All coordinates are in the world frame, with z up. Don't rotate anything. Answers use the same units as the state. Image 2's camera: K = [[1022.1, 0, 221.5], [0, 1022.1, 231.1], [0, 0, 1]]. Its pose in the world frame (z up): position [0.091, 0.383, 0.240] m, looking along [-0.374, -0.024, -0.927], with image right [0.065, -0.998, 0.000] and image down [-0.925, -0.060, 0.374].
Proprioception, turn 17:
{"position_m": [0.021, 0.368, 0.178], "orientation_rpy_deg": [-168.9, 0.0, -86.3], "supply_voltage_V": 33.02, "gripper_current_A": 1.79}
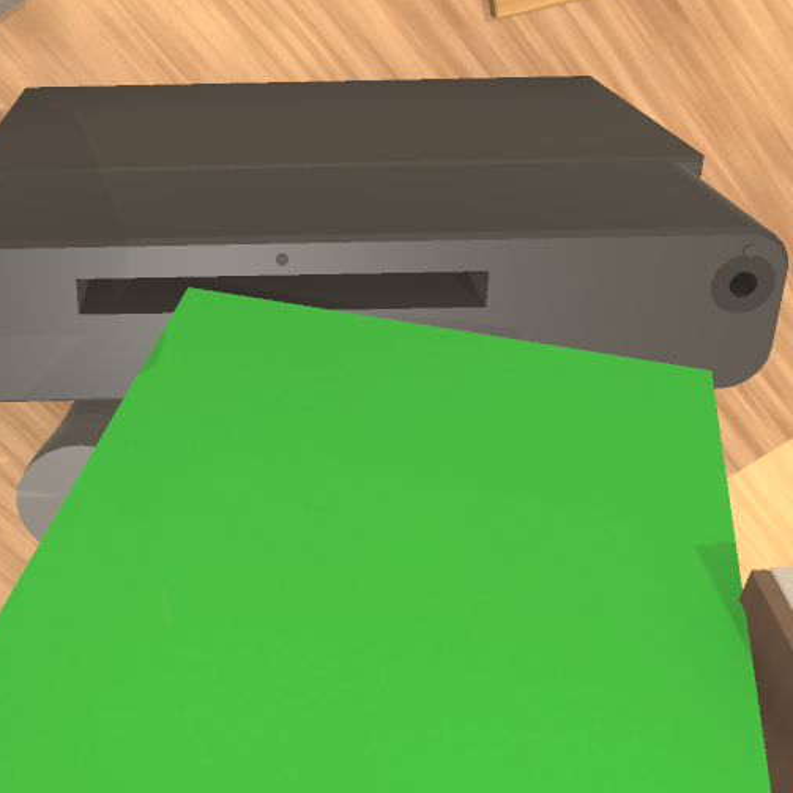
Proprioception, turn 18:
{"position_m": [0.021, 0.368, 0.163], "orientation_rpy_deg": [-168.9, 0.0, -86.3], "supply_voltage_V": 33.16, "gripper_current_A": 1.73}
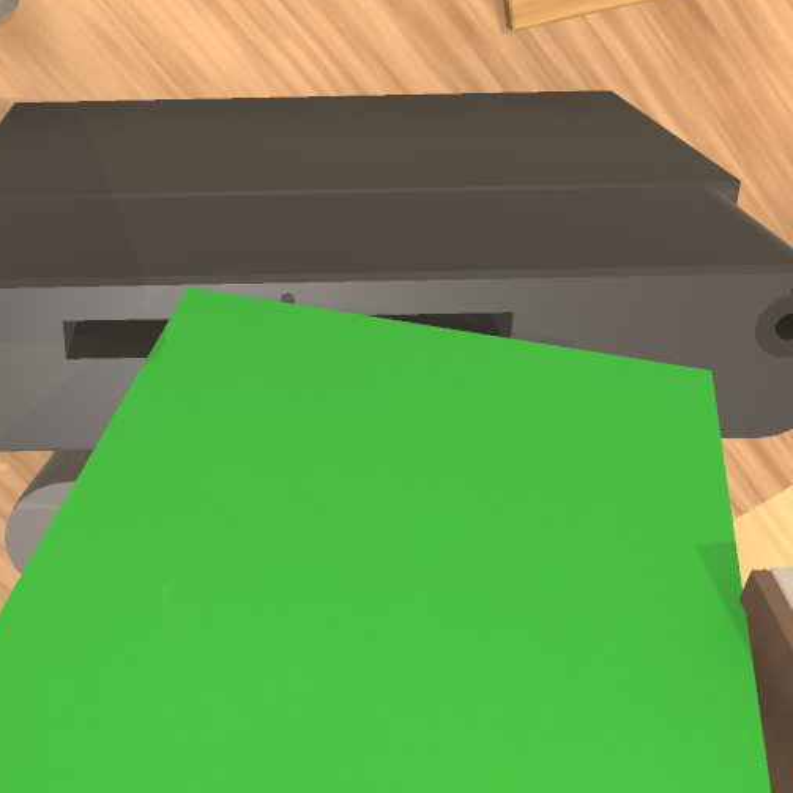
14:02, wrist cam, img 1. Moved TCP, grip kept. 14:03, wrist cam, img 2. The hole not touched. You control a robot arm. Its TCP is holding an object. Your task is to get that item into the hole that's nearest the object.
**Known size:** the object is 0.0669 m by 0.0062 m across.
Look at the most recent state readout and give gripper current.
1.73 A
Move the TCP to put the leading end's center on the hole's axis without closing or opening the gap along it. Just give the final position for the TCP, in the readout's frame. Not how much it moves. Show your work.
Now at [0.021, 0.368, 0.163]
Move by [-0.009, 0.017, 0.000]
x: 0.021 - 0.009 = 0.012
y: 0.368 + 0.017 = 0.385
z: 0.163 + 0.000 = 0.163
Answer: [0.012, 0.385, 0.163]
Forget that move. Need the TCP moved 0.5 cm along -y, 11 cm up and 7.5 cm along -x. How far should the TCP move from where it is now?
[-0.075, -0.005, 0.110]
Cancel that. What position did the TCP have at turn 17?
[0.021, 0.368, 0.178]
